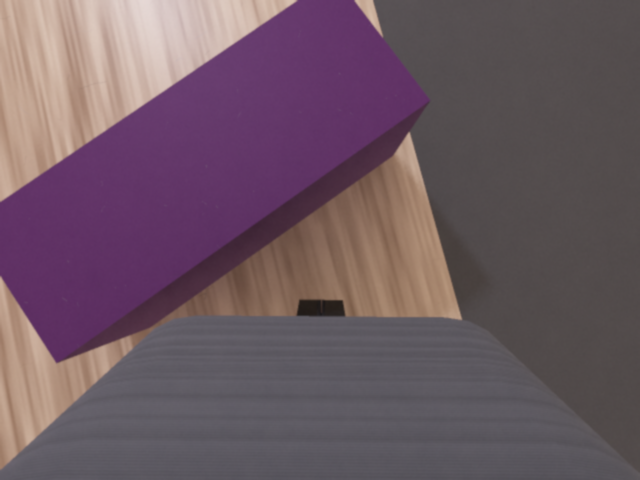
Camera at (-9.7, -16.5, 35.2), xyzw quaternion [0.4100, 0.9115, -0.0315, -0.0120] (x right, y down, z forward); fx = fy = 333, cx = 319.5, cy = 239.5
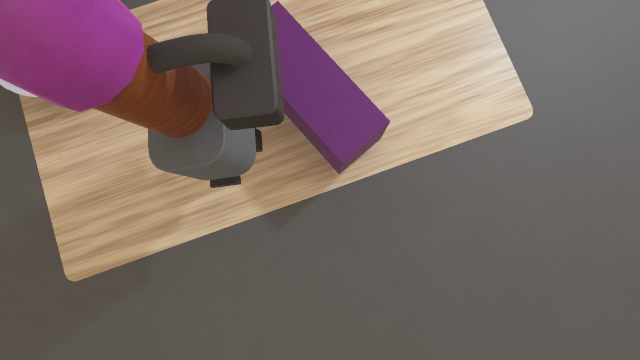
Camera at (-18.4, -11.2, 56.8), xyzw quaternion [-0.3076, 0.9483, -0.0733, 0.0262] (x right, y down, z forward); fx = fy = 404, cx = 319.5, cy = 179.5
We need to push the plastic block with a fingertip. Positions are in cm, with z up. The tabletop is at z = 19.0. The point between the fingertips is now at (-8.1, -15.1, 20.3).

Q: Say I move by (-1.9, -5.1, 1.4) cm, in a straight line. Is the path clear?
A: No

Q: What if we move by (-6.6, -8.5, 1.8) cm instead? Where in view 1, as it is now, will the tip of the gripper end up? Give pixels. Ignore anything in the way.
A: (272, 56)

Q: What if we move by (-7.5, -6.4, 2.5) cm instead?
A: (326, 61)
